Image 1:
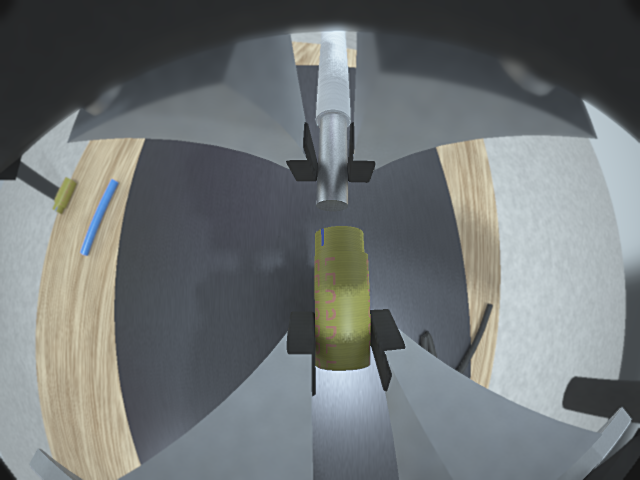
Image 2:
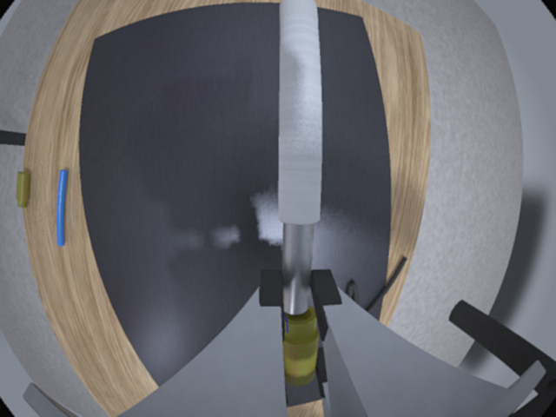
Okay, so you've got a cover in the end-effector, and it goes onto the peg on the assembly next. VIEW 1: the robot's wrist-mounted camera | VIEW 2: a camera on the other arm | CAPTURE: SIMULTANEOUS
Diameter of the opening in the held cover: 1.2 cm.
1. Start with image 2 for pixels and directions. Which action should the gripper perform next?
Tilt the cover's back end 3° to the left and 2° away from the viewer, pivoting on its leading end. Move the cover 1.8 mm to the left and 5.3 mm toward the viewer. Then slide it straight on.
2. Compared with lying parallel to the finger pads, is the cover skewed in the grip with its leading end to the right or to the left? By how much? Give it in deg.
0°
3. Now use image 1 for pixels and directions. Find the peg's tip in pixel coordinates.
(332, 206)
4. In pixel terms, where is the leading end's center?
(339, 233)
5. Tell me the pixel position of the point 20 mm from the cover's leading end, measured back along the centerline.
(340, 290)
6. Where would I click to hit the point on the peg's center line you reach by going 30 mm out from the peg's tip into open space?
(329, 294)
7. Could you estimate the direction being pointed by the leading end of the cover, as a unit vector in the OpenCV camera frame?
[-0.01, -0.96, 0.27]
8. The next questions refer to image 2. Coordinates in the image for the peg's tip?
(294, 306)
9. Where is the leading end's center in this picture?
(298, 313)
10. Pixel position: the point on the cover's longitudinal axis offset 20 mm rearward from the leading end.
(297, 342)
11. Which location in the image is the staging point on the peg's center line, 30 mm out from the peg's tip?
(291, 350)
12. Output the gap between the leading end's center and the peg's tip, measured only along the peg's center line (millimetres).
8.5
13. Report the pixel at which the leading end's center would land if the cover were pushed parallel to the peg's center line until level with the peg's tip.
(299, 299)
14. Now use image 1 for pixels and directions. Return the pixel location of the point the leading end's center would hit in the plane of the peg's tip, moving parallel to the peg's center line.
(339, 210)
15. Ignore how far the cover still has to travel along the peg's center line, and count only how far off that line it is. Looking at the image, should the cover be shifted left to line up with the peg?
Yes
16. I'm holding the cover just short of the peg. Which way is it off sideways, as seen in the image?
Right.
